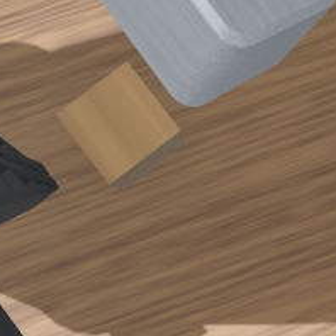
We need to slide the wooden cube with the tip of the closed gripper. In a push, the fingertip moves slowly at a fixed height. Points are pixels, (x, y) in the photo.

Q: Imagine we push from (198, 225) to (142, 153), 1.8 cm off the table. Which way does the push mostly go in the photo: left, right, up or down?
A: up

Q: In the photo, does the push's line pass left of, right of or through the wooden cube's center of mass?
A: Through it

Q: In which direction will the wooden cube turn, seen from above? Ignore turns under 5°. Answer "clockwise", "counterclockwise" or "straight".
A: straight
